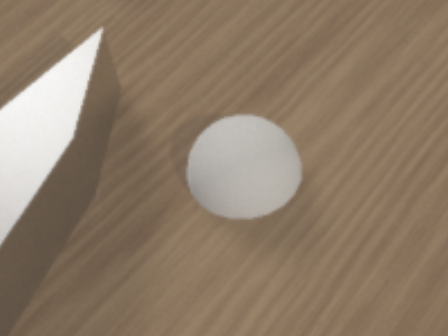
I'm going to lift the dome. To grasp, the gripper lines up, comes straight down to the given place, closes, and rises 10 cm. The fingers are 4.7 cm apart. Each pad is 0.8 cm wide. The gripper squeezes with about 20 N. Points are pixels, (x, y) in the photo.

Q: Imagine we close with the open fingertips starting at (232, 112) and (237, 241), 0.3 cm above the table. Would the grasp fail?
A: No
